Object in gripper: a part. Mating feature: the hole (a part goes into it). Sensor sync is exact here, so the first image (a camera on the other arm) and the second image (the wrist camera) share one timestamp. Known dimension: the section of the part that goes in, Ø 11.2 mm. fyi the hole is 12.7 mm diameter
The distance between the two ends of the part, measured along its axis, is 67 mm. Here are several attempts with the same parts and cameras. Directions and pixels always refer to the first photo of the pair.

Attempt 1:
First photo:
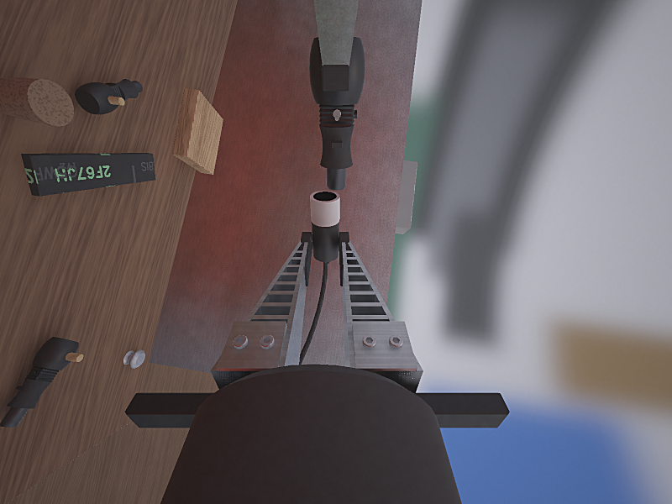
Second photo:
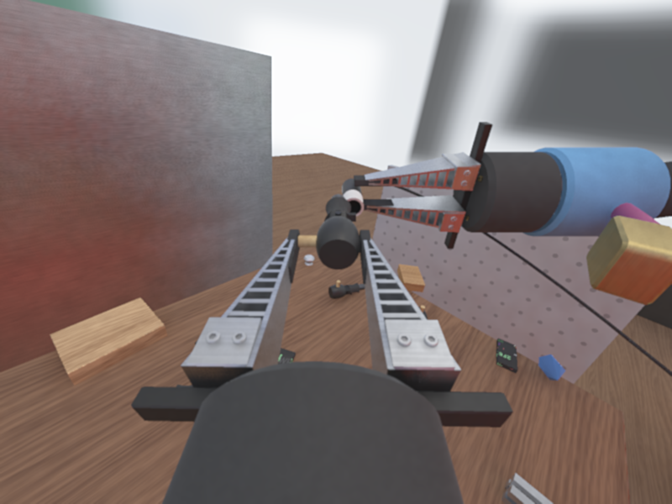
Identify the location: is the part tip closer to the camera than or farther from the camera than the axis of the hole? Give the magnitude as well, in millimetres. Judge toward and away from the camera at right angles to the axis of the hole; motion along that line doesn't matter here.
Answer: 11.3 mm farther
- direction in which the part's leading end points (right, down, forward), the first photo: [0.00, 0.83, 0.56]

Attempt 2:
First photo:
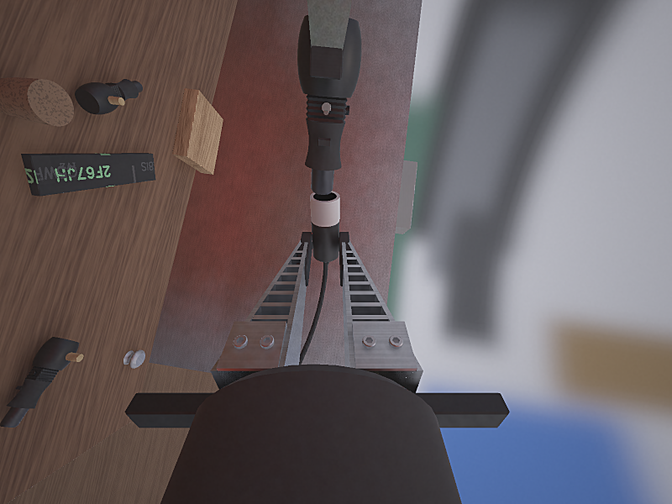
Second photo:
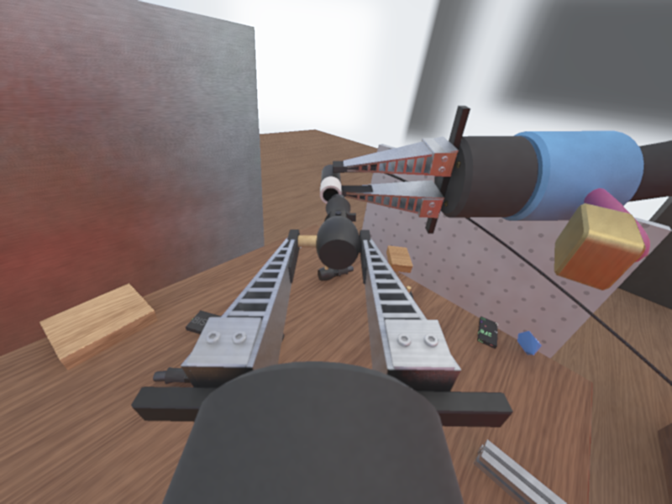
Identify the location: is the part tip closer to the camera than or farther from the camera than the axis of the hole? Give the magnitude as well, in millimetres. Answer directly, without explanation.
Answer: 5.4 mm closer
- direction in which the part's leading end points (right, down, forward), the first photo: [-0.08, 0.84, 0.54]
